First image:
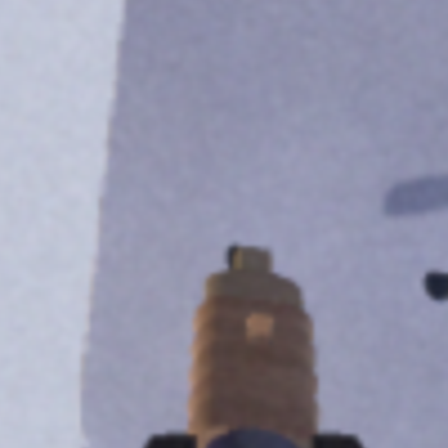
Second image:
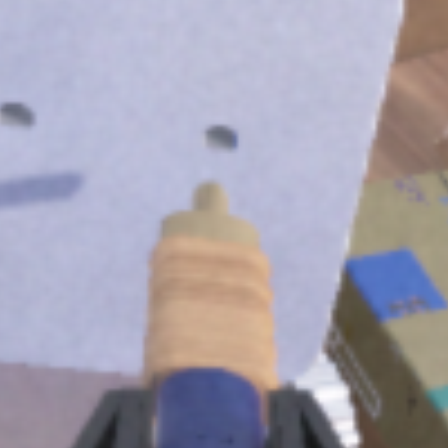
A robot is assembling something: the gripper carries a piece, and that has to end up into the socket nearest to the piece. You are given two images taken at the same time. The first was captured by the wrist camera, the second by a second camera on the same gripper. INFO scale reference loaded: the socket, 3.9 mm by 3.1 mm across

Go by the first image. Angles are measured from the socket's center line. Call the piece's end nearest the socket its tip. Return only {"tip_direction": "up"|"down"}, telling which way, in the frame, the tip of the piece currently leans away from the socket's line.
{"tip_direction": "up"}

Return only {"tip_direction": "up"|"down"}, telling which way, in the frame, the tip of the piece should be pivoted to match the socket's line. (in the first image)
{"tip_direction": "down"}

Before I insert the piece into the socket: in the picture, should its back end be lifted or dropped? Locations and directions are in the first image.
Lifted

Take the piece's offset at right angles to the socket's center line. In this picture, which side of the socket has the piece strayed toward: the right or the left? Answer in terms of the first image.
It has strayed toward the right.

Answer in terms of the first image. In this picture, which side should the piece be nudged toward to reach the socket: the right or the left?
It should be nudged toward the left.
